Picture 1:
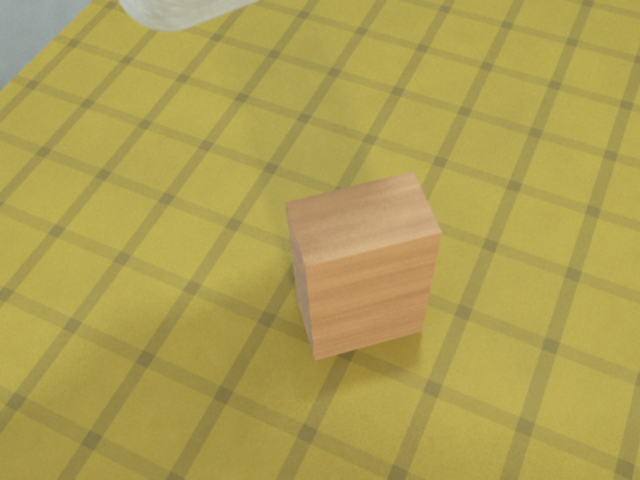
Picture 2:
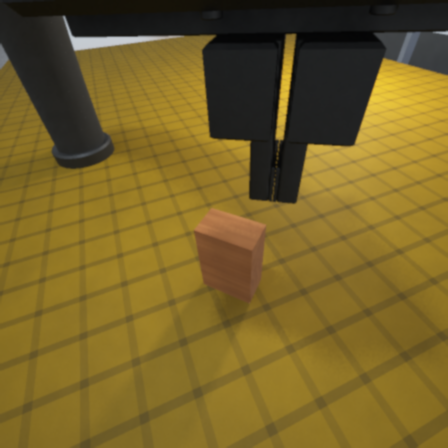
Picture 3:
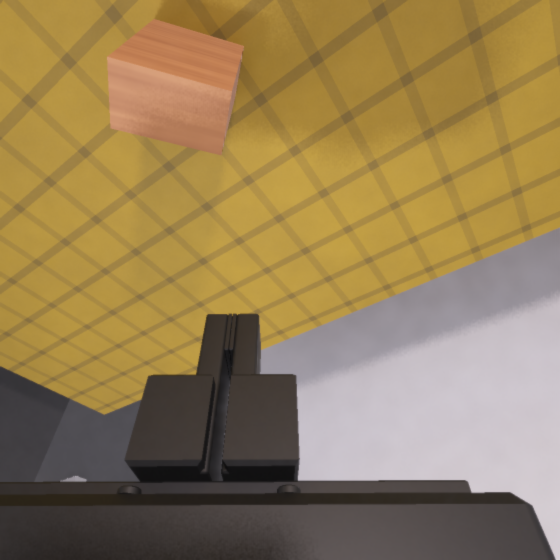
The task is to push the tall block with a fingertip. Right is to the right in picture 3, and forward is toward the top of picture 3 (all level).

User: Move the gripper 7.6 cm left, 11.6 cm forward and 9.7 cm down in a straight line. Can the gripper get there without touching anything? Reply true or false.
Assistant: true
